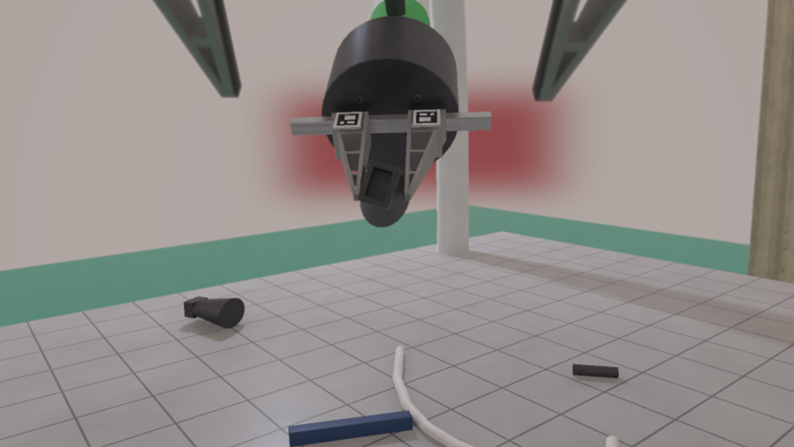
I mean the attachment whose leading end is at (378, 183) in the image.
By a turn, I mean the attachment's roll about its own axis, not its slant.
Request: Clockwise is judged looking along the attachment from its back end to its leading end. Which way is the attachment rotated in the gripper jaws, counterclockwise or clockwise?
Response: counterclockwise

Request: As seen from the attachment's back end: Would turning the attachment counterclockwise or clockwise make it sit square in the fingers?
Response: clockwise
